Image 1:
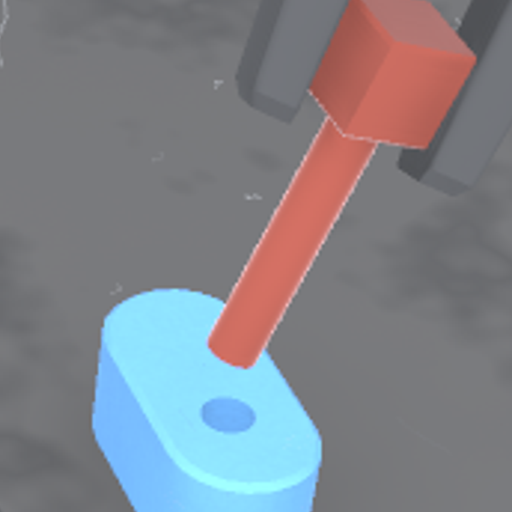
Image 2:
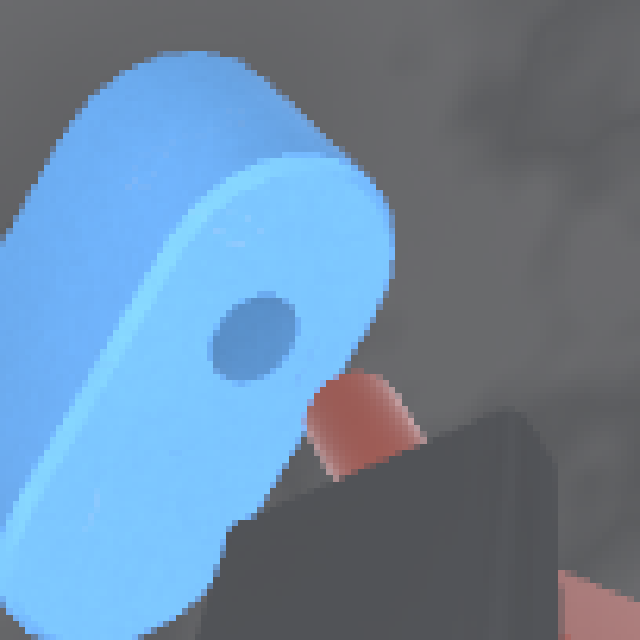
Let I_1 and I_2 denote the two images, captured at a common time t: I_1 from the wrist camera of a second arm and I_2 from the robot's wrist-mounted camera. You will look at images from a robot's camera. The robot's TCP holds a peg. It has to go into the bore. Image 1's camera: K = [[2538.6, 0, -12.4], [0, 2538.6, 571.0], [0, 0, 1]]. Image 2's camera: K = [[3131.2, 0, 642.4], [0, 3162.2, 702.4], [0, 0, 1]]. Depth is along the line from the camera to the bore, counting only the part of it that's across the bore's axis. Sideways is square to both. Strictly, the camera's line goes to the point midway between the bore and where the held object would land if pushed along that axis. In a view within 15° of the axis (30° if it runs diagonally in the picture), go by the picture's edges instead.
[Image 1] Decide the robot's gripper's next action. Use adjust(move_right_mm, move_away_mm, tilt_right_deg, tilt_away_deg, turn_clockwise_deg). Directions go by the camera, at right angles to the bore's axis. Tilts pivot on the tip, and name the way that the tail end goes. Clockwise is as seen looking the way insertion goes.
adjust(0.7, 1.1, -17, -9, 0)
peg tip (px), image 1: (231, 351)
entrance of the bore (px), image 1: (227, 415)
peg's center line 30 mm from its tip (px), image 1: (364, 108)
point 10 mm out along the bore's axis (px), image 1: (240, 341)
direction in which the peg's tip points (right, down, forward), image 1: [-0.37, 0.73, 0.57]
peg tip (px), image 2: (353, 417)
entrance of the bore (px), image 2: (254, 339)
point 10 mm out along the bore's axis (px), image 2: (338, 427)
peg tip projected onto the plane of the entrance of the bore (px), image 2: (274, 334)
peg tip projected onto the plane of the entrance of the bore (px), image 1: (220, 420)
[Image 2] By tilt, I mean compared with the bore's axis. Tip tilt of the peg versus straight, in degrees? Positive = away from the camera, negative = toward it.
+18°
